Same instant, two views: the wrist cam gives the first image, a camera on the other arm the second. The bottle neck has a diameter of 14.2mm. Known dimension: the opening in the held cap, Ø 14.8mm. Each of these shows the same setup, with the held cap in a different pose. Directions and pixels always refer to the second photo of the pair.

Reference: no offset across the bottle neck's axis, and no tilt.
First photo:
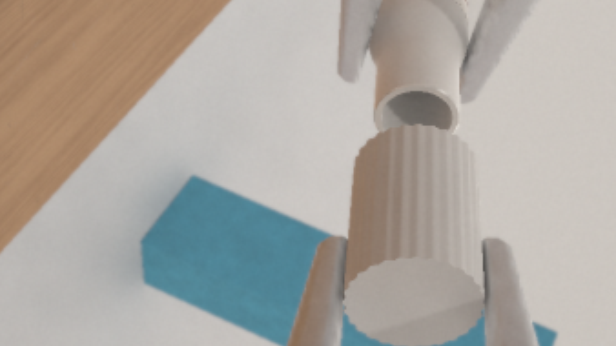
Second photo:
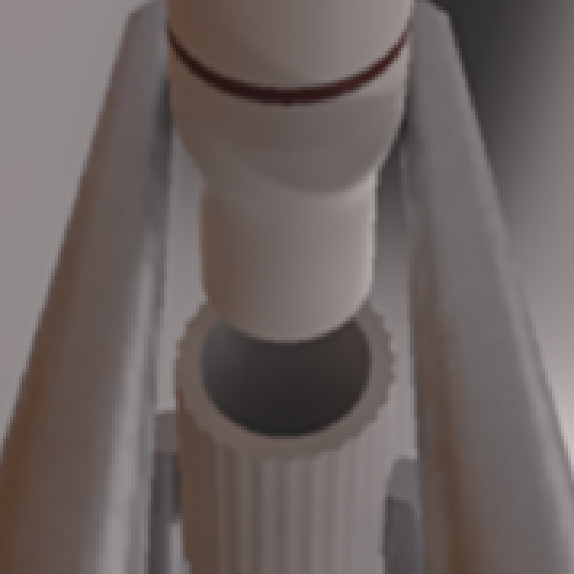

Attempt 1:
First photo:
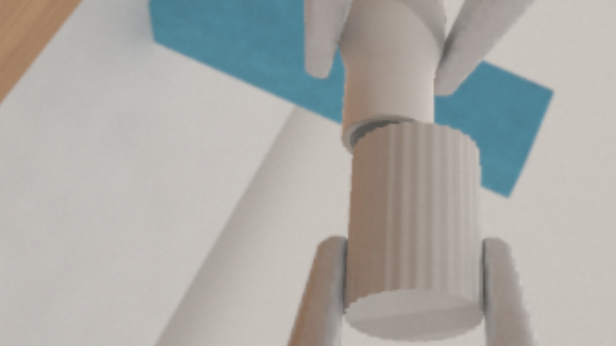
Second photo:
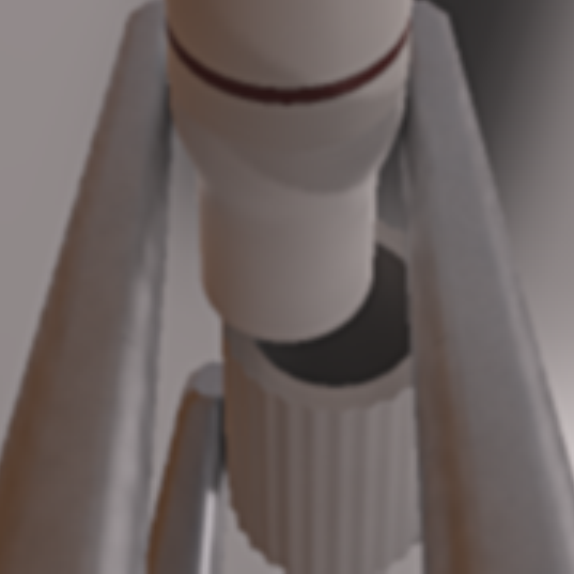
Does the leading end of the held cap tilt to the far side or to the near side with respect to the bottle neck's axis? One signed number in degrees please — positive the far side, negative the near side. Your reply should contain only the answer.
-2
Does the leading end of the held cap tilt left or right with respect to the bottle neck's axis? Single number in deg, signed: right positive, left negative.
-1
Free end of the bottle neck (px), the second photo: [286, 270]

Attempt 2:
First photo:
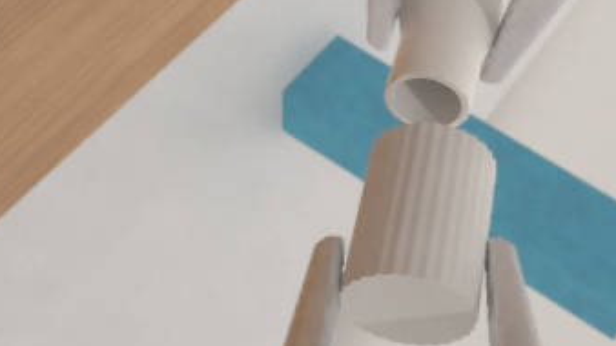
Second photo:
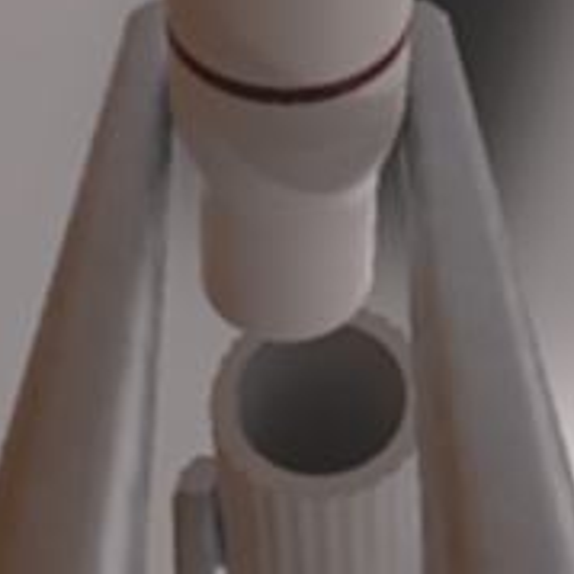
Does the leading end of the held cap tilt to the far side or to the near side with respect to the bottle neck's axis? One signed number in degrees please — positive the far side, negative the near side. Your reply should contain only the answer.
-1
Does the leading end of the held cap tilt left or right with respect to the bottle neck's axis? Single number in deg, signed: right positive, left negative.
-3
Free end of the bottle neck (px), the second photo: [286, 270]

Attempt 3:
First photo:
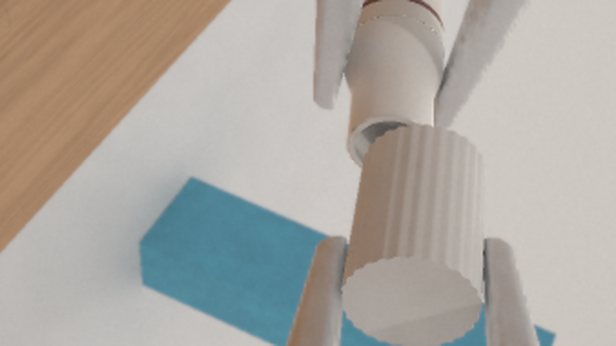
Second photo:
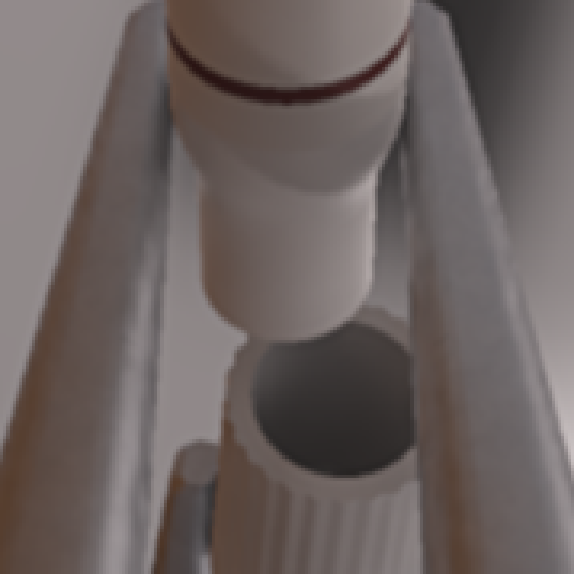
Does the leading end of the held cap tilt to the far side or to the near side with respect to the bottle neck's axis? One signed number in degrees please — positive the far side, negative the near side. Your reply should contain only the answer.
-1
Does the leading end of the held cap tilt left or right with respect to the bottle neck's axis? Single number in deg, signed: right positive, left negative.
4
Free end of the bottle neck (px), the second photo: [286, 270]

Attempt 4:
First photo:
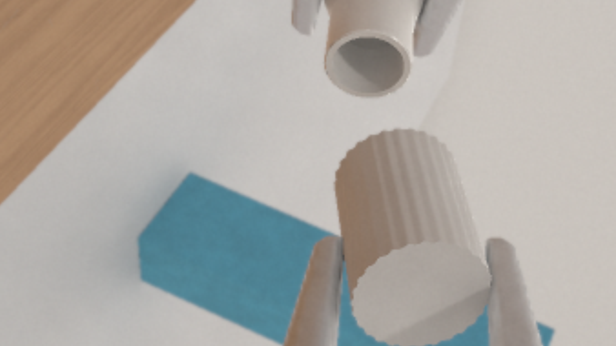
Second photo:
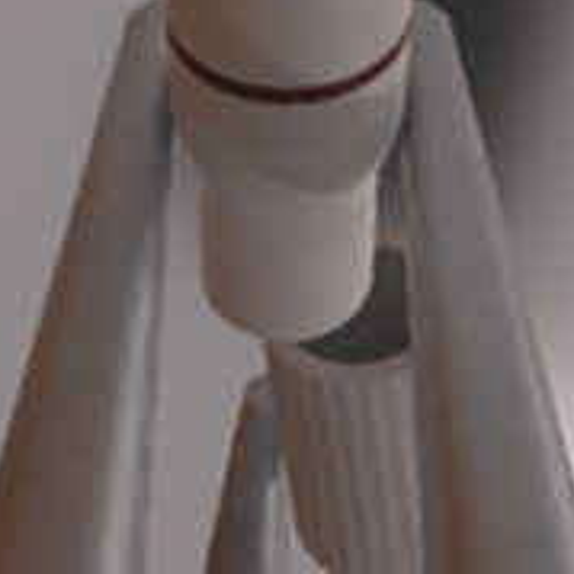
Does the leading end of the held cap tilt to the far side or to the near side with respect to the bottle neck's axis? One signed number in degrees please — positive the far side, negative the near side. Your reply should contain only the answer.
9
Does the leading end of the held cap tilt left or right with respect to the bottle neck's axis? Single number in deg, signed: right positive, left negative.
-8
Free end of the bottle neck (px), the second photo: [286, 270]
